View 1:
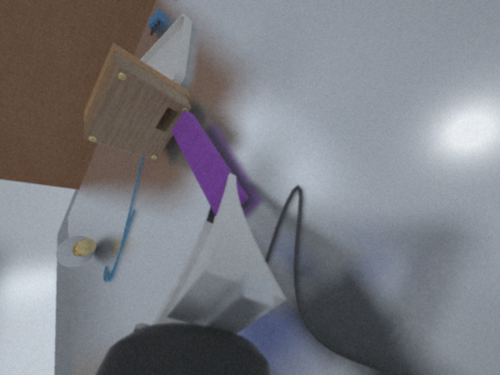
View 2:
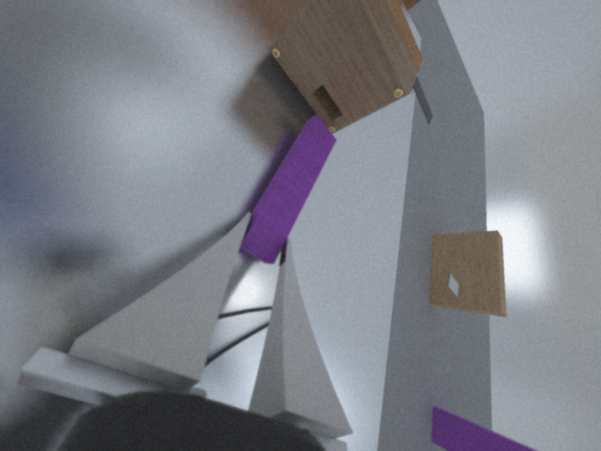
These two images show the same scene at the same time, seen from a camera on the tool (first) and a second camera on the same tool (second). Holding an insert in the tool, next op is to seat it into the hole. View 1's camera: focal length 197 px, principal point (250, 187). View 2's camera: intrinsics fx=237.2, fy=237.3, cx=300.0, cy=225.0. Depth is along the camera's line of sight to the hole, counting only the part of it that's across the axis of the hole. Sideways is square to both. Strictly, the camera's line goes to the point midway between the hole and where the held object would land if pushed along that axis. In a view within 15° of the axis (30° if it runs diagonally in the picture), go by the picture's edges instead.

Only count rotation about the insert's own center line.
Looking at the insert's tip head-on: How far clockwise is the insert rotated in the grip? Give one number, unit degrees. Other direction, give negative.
-12
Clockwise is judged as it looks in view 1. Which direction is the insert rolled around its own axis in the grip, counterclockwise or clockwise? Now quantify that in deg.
clockwise, 12°
